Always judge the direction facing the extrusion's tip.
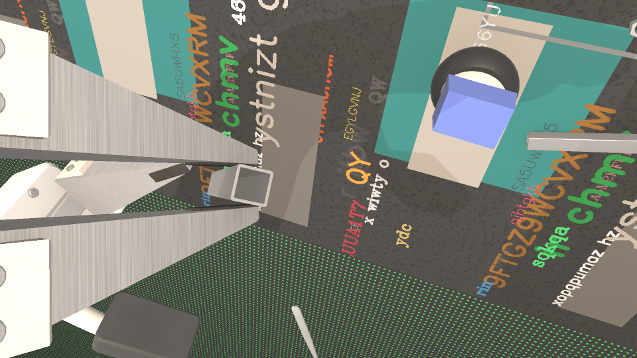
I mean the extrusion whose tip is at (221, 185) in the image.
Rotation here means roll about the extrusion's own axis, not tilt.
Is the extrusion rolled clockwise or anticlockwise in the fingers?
Anticlockwise
